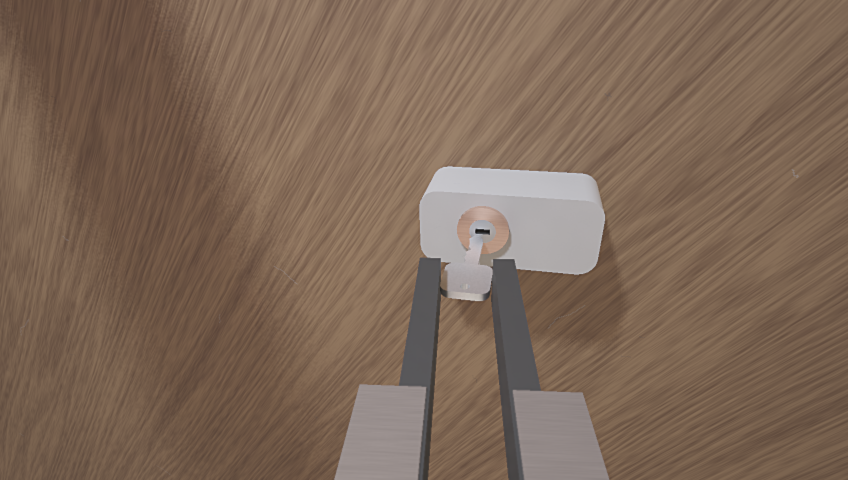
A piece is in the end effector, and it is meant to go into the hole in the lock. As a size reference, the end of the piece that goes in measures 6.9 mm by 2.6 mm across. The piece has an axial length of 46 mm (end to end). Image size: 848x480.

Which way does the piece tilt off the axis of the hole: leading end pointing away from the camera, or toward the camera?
Toward
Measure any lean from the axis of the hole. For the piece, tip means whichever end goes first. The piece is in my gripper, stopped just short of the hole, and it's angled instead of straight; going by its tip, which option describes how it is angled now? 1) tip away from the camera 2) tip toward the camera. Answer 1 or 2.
2
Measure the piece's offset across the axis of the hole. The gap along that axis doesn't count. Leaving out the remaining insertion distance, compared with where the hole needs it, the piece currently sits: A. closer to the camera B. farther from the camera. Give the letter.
B
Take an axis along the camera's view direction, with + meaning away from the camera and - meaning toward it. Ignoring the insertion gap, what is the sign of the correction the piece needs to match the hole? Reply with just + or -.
-
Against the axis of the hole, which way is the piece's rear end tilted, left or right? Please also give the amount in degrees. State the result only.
0°
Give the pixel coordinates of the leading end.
(476, 238)
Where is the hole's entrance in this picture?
(482, 231)
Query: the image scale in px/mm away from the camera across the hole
1.8
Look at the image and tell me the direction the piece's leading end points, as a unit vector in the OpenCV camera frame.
[0.21, -0.52, 0.83]
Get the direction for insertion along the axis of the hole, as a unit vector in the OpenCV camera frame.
[0.21, -0.49, 0.85]
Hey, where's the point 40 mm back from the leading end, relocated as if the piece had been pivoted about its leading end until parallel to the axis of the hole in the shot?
(465, 284)
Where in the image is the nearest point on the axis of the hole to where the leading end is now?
(482, 231)
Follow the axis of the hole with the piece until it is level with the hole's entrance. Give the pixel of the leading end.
(476, 237)
